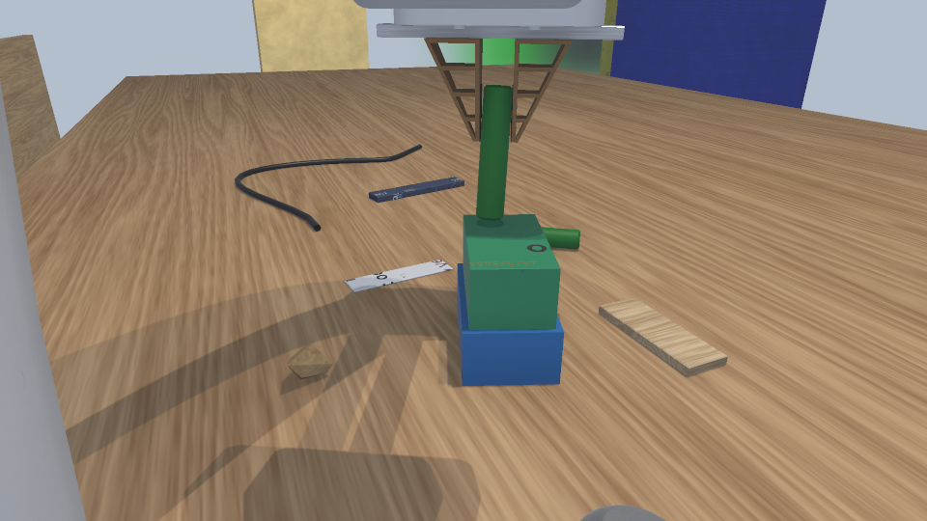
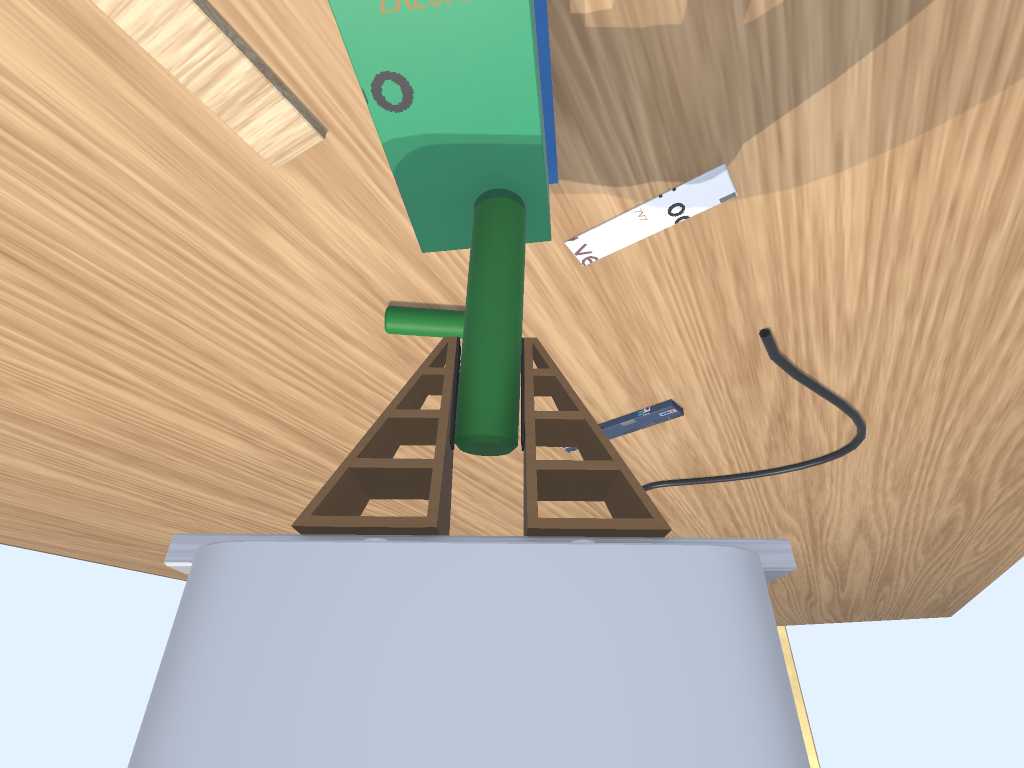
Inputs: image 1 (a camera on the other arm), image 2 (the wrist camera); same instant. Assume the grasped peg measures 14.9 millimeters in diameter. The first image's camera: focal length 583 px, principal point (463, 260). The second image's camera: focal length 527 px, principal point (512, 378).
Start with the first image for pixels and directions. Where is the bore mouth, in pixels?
(490, 222)

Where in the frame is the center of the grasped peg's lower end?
(489, 218)

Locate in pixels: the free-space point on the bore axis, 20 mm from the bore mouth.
(490, 186)

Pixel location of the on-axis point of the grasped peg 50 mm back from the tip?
(496, 122)

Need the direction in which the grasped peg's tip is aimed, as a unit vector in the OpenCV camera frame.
[-0.06, 0.97, 0.24]

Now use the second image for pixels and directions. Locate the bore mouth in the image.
(499, 210)

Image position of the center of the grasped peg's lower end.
(500, 212)

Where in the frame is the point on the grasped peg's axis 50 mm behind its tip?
(490, 376)

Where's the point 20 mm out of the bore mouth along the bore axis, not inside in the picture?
(498, 261)

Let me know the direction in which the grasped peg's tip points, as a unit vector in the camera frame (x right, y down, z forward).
[0.04, -0.92, 0.38]

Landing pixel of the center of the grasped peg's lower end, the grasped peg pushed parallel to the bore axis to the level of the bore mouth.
(500, 204)

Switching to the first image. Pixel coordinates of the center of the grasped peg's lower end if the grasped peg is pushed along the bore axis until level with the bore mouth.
(489, 224)

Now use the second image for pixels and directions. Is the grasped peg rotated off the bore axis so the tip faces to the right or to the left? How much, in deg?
right, 1.7 degrees

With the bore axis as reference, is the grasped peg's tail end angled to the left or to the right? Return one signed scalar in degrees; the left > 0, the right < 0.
1.7

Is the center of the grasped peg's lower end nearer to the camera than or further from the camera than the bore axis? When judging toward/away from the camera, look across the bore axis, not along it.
nearer

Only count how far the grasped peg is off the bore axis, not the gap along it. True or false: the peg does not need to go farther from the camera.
False

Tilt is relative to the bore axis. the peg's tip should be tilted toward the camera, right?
no

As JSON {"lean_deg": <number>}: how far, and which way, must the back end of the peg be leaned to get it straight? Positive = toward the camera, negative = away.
{"lean_deg": 9.7}

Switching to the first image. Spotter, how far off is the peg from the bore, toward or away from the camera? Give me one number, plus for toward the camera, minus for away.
+2 mm

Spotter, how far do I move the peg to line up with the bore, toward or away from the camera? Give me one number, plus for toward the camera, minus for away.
-2 mm

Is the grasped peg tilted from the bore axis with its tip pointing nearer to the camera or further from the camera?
nearer

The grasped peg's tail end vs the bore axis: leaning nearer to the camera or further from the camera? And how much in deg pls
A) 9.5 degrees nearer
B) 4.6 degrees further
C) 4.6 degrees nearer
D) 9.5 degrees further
D
